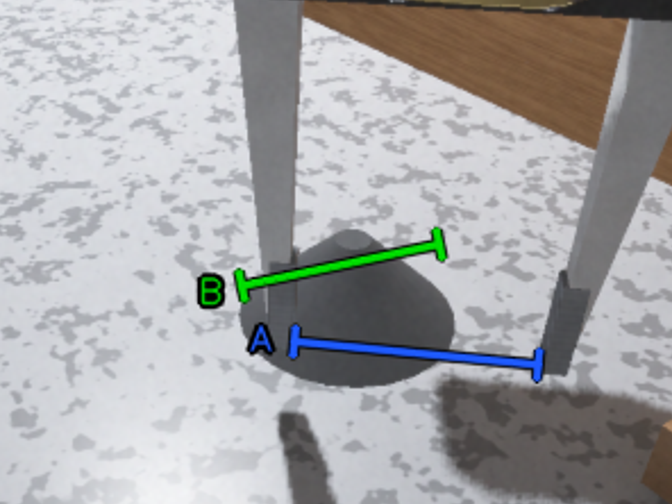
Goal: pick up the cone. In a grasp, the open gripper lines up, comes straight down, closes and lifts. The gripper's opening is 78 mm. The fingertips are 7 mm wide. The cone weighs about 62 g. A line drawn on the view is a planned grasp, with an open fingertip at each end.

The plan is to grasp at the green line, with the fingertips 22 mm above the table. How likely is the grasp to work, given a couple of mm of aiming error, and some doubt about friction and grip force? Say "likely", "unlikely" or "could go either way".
unlikely
